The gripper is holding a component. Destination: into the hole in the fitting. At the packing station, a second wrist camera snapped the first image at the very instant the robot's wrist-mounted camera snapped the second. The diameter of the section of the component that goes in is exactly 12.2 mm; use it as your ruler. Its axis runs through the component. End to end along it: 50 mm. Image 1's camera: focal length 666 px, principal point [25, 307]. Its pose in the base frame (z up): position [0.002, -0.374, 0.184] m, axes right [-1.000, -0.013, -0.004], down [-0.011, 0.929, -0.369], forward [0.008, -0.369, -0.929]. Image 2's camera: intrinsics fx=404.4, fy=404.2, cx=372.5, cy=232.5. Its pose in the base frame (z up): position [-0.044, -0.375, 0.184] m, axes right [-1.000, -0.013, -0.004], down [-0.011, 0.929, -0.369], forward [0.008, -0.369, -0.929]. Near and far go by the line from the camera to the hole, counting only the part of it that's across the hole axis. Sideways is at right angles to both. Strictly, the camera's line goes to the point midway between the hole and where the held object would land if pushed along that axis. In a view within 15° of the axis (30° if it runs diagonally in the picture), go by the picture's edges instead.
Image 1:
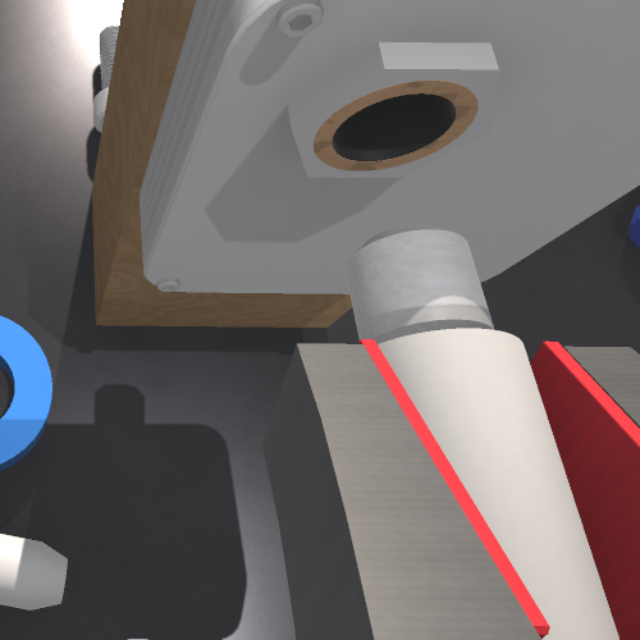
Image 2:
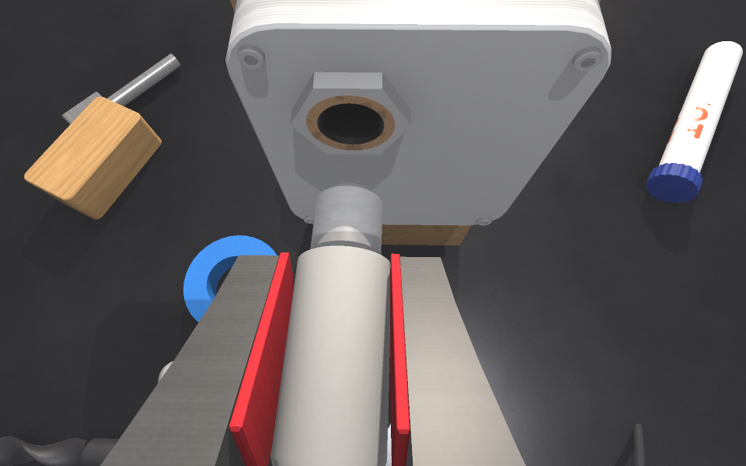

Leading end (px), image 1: [401, 246]
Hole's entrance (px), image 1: [391, 130]
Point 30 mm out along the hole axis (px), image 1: [449, 382]
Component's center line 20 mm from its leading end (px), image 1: [444, 417]
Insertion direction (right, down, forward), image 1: [0.01, -0.93, 0.37]
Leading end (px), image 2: [350, 195]
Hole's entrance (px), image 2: [350, 125]
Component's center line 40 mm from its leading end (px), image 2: [331, 437]
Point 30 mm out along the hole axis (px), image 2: [344, 278]
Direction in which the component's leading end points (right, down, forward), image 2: [0.04, -0.89, 0.46]
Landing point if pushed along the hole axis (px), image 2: [352, 135]
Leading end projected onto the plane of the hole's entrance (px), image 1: [379, 146]
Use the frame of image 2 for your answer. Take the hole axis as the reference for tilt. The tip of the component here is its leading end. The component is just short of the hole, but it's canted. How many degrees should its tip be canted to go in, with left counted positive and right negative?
+2°
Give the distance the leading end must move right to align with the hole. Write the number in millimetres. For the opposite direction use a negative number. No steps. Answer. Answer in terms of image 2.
-0.4
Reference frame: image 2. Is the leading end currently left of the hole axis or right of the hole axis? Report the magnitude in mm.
Right, 0.4 mm
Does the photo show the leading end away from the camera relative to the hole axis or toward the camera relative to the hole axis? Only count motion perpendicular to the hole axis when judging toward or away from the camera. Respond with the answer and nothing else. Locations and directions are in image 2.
Away
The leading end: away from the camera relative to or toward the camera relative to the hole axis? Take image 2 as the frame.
Away
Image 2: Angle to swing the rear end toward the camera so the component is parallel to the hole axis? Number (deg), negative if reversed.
-5
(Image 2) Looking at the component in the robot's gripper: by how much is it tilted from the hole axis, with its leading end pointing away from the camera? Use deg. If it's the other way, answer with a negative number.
5
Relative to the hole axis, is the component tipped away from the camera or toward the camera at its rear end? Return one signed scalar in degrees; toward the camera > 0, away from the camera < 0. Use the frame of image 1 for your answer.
6
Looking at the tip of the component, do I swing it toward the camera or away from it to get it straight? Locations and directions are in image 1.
Toward
